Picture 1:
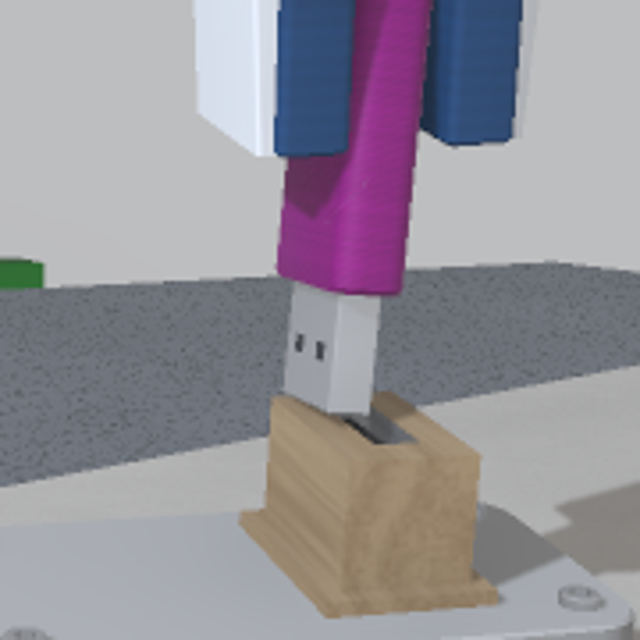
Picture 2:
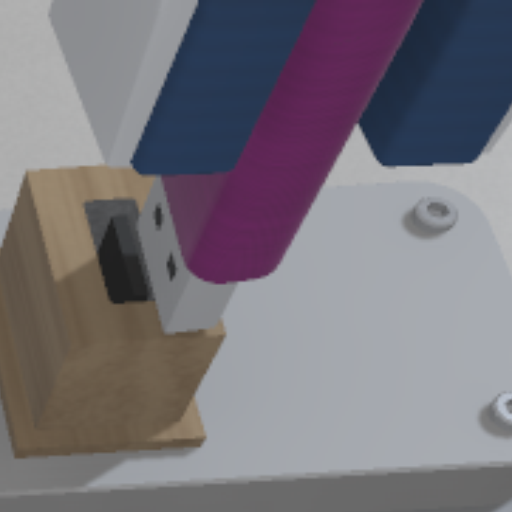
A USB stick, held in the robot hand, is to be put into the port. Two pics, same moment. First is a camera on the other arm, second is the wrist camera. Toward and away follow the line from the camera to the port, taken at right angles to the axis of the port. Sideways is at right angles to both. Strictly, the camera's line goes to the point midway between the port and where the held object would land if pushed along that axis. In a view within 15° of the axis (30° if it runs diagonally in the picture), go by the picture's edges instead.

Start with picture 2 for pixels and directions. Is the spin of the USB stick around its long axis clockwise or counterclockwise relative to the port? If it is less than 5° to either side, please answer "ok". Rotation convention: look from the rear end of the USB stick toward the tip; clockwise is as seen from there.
ok
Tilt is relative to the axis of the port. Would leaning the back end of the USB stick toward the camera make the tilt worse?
Yes
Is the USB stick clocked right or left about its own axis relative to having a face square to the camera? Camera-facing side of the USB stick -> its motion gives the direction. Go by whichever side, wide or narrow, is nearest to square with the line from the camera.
right
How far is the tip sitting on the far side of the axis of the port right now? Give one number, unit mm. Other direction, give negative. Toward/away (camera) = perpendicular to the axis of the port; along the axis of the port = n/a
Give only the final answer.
-1.9
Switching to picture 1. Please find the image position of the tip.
[325, 404]
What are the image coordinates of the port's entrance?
[372, 424]
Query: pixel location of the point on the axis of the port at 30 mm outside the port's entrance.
[394, 123]
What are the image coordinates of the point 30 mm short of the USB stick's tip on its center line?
[354, 105]
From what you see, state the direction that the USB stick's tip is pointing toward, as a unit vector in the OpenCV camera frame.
[-0.09, 0.99, 0.08]
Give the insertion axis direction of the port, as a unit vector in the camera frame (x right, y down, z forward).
[-0.05, 0.98, 0.21]
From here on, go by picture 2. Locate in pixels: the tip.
[175, 275]
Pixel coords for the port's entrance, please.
[123, 249]
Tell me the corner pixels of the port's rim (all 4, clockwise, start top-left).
[82, 201], [135, 197], [165, 300], [110, 304]
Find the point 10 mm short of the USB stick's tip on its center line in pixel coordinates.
[205, 208]
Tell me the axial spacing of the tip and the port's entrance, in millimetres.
0.9 mm
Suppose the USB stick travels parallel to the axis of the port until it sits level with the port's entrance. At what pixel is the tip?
[171, 282]
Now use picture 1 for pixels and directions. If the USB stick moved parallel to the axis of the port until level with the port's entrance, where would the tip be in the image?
[324, 413]
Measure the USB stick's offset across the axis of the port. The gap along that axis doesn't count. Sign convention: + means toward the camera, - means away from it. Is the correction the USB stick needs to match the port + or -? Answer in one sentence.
The correction is +.
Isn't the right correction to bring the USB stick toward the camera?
Yes
